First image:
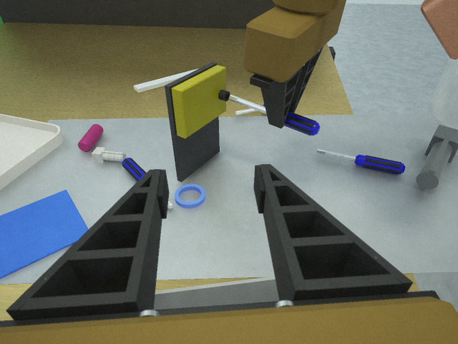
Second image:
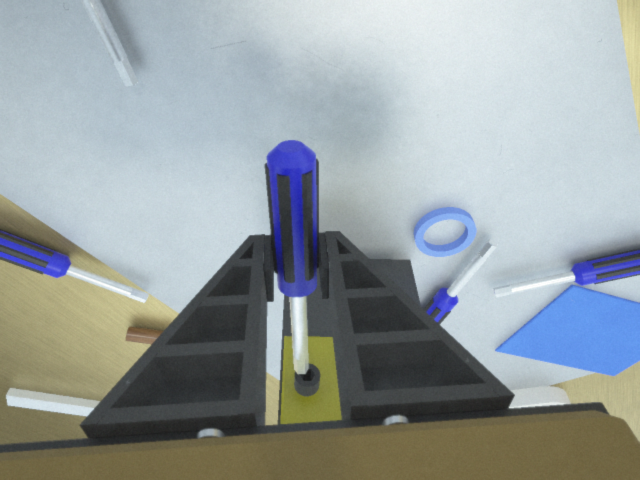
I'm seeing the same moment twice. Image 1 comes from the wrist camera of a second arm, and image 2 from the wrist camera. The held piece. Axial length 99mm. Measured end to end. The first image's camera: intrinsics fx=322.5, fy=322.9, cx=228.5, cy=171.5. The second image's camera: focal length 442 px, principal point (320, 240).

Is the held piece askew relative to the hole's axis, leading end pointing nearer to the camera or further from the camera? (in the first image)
Nearer

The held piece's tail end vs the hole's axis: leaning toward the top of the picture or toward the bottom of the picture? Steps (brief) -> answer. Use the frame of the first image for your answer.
Leading end at (230, 97)
50 mm back along its center line: (272, 113)
If it were straight, that would be at (271, 110)
The difference has a component of 2.7 px toward the bottom of the picture
At about 1.03 px/mm, that's 2.7 / 1.03 = 2.6 mm
Its tail end leans asin(2.6 / 50) = 3° that way, so its leading end points toward the top of the picture
Answer: Down

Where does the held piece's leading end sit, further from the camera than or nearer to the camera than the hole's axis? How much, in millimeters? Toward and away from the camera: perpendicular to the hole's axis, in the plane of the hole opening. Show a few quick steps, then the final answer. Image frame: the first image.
The first image: leading end at (230, 97), hole at (227, 96)
The second image: leading end at (301, 369), hole at (307, 374)
Let g be the gap along the axis, d the offset away from the first image's camera, and s the offset downward in the first image
s ≈ -0.1 mm
In the first image it looks 3.1 mm out along the axis: 0.85 g + 0.52 d = 3.1
In the second image it looks -2.6 mm across the axis (right is positive): -0.89 d + 0.45 s = -2.6
Solving: g = 1.9 mm, d = 2.9 mm
Answer: 2.9 mm further
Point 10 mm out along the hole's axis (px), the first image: (235, 98)
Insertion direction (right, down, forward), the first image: [-0.82, -0.36, 0.45]
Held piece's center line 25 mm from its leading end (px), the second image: (299, 328)
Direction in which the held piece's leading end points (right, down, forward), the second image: [0.00, 0.78, 0.63]
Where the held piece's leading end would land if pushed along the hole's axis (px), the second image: (301, 371)
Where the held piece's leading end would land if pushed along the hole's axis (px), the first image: (228, 96)
